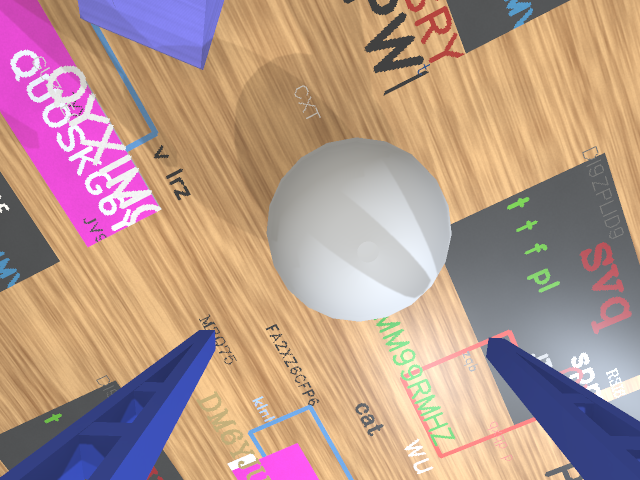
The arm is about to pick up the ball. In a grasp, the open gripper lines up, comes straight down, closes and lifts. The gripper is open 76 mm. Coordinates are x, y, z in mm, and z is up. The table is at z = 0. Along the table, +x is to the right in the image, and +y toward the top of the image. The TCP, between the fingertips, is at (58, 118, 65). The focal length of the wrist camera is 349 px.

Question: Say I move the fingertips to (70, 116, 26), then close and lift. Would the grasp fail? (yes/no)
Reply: yes

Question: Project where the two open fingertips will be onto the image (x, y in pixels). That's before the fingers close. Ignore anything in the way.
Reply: (277, 295) and (471, 301)

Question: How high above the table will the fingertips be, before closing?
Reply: 26 mm
